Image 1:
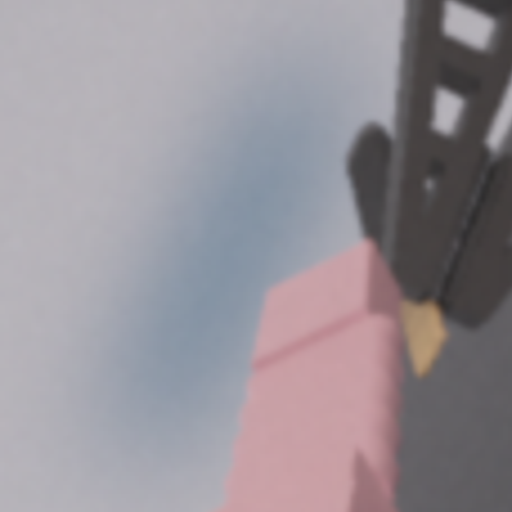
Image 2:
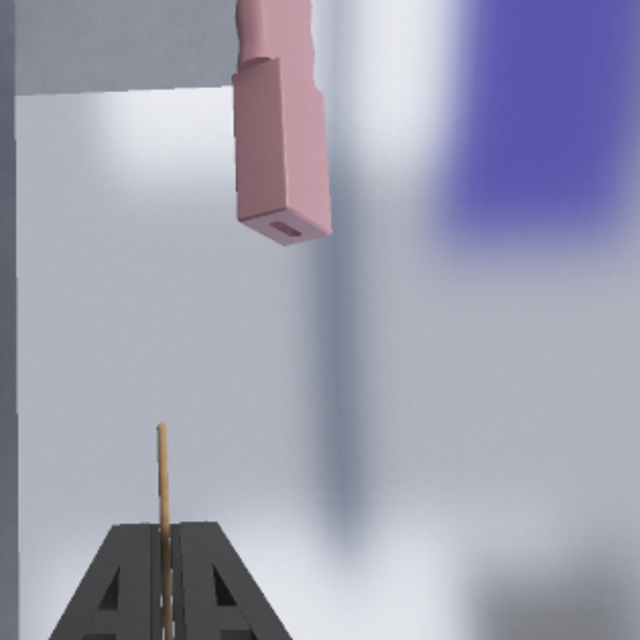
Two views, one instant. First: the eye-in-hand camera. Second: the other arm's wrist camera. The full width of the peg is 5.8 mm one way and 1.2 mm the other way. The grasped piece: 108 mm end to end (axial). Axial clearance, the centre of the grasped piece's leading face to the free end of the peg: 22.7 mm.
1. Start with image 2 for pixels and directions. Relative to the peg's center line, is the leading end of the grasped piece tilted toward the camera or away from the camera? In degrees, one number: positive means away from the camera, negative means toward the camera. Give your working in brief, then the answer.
Leading end at (285, 229)
20 mm back along its center line: (278, 75)
If it were straight, that would be at (279, 64)
The difference has a component of 9.7 px away from the camera
At about 3.18 px/mm, that's 9.7 / 3.18 = 3.1 mm
Its rear end leans asin(3.1 / 20) = 9° that way, so its leading end points toward the camera
=> -9
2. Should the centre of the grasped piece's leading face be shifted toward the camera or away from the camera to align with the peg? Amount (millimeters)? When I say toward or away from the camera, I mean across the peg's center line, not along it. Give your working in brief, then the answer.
Image 2: leading end at (285, 229), peg at (161, 423)
Image 1: leading end at (335, 293), peg at (431, 355)
Let g be the gap along the axis, d the offset away from image 2's camera, and s the offset to the right in image 2
s ≈ 15.9 mm
In image 2 it looks 22.5 mm out along the axis: 1.0 g + 0.03 d = 22.5
In image 1 it looks -7.1 mm across the axis (right is positive): -0.74 d - 0.68 s = -7.1
Solving: g = 22.7 mm, d = -5.0 mm
=> Away, 5.0 mm
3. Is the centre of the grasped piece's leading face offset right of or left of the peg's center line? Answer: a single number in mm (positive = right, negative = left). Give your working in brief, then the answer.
Leading end at (285, 229), peg at (161, 423)
Gap along the axis ≈ 22.7 mm
Pushed straight on, it lands at (293, 420)
Its miss has a component of 131.5 px right
Scale that way ≈ 8.26 px/mm
Offset = 131.5 / 8.26 = 15.9 mm
=> +15.9
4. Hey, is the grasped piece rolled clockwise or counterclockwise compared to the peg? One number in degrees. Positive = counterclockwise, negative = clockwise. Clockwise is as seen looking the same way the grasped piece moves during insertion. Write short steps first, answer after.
Across its leading end, its midline runs from (260, 235) to (312, 222)
Matched to the peg, that would run from (256, 229) to (314, 228)
So it's rolled about 36° clockwise
=> -36
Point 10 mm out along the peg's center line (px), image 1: (439, 379)
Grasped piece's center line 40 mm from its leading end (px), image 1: (311, 471)
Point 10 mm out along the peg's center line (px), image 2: (159, 343)
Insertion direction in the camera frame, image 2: [0.03, 1.00, -0.05]
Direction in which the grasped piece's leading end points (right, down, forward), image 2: [0.02, 0.98, -0.20]
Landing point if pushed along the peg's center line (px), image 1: (328, 247)
